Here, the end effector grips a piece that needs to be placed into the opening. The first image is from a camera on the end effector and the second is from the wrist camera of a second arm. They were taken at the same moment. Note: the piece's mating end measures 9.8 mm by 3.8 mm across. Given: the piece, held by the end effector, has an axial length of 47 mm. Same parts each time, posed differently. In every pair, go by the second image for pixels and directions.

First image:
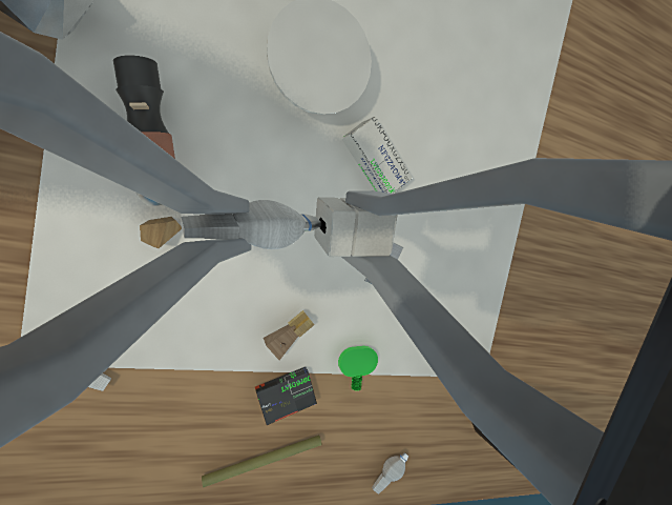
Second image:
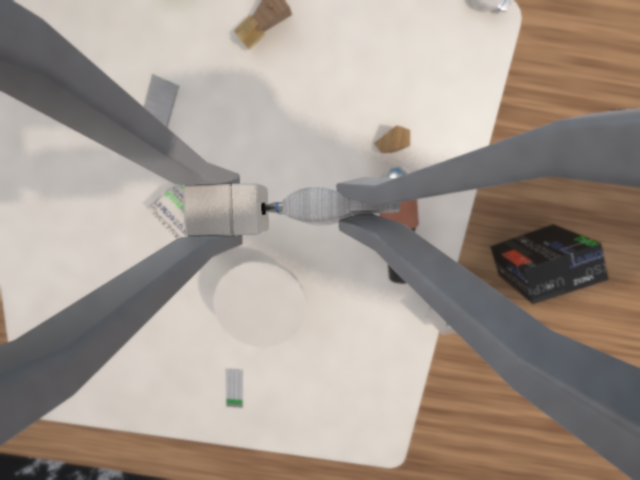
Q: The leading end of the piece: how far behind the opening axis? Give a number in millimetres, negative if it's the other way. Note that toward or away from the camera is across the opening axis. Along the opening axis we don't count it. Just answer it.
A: 4.6

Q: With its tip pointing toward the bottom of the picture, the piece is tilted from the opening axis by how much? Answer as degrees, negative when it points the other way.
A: 0

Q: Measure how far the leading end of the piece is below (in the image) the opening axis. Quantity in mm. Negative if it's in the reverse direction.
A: 0.0

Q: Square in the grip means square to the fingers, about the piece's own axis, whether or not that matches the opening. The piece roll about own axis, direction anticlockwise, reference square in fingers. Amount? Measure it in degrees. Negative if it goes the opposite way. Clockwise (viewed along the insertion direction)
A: -25

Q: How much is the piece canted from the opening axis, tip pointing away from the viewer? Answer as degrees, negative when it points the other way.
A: 11

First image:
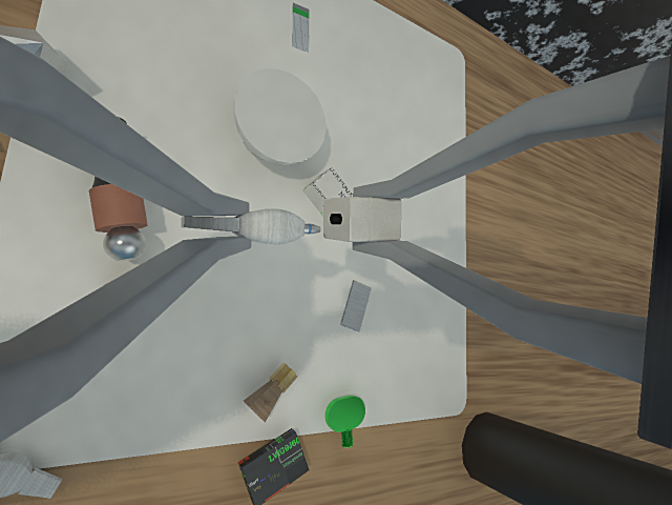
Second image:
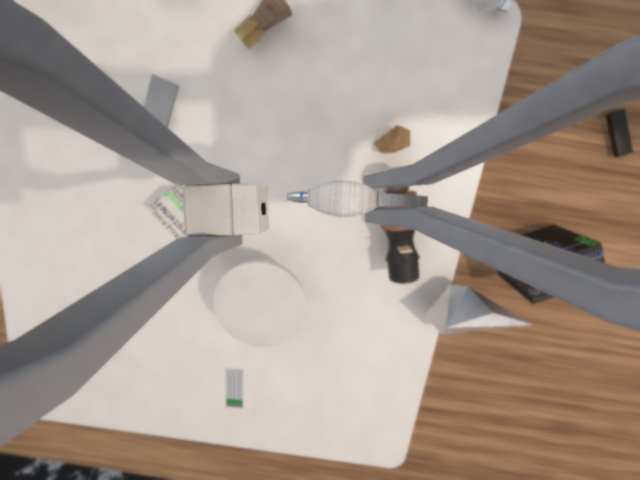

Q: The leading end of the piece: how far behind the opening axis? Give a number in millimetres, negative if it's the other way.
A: -1.6

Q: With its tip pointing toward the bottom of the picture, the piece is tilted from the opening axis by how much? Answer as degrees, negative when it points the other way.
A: -3

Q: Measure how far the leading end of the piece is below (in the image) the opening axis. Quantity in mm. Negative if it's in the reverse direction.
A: -3.9

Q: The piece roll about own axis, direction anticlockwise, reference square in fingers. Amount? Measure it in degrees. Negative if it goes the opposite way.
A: 0

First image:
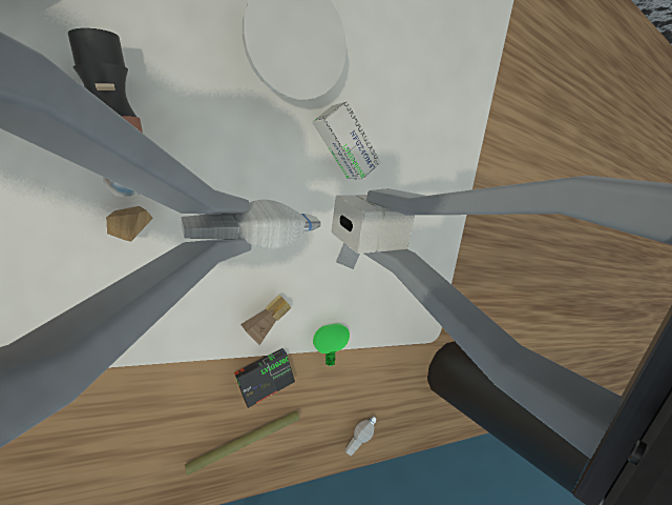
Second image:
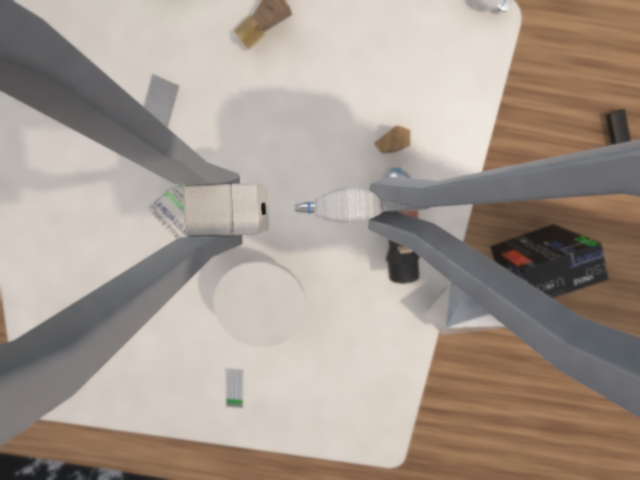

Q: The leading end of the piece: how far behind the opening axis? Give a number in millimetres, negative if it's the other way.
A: 2.4

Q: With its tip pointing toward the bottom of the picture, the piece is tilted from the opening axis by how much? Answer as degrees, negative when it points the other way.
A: 0

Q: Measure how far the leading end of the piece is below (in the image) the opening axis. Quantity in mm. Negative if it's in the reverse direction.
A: 0.2

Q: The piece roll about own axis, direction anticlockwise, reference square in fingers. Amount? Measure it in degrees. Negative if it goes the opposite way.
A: -26

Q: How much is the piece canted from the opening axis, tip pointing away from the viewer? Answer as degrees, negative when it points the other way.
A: 0

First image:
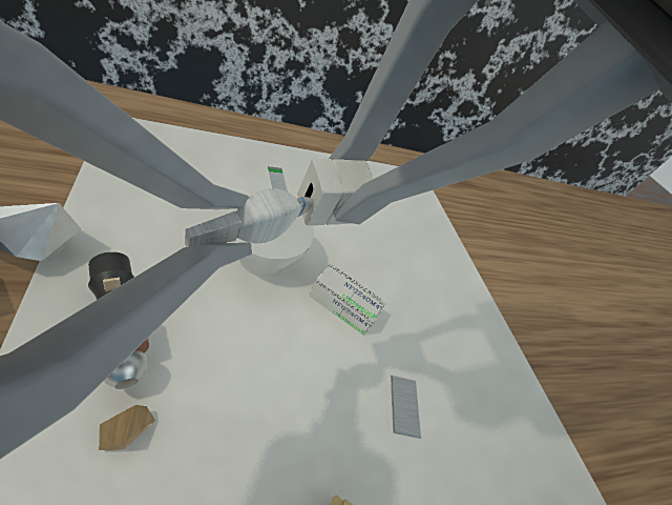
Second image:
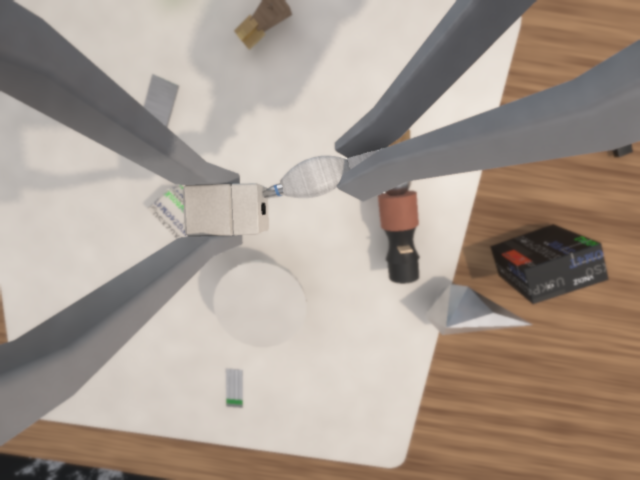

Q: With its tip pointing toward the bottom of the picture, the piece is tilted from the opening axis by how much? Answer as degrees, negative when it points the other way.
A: 16

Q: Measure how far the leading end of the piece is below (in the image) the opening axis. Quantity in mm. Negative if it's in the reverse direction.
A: -4.8

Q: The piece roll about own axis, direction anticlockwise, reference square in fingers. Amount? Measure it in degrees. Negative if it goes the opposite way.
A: 32

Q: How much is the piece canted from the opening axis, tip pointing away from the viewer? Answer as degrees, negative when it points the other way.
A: 0
